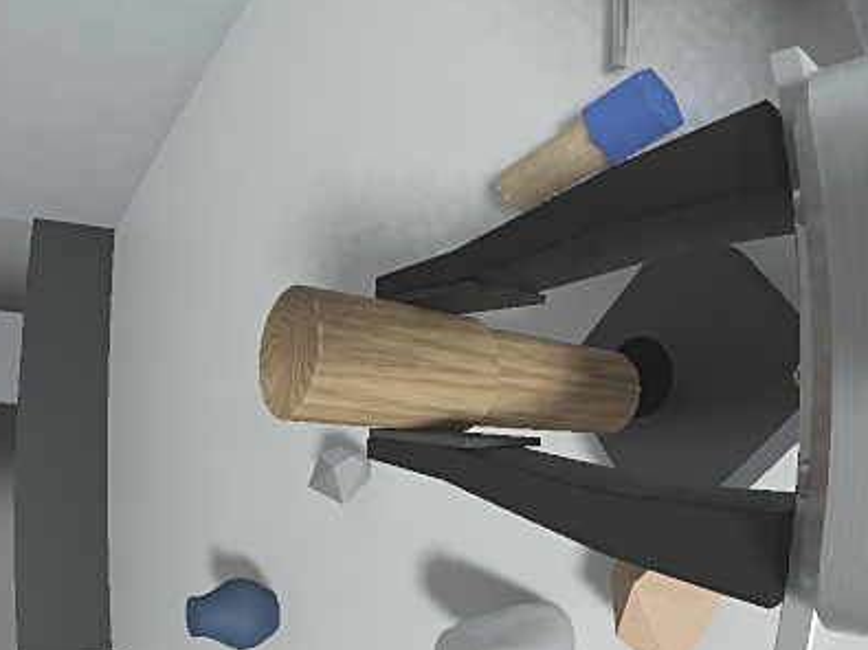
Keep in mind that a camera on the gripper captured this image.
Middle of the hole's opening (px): (638, 376)
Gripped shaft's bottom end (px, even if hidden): (610, 392)
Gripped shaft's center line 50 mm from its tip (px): (504, 379)
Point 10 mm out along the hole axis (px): (621, 375)
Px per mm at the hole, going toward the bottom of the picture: 3.1
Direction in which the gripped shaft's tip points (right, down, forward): [0.89, 0.13, 0.44]

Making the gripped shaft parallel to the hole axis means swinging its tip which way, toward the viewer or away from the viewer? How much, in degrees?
0°

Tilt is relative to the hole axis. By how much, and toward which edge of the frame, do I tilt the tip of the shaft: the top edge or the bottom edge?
2° toward the top edge

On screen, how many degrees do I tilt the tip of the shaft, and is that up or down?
2°, up

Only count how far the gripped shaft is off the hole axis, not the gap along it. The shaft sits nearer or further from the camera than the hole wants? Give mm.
Further, 6 mm.

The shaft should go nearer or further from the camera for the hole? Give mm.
Nearer, 6 mm.
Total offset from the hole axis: 8 mm
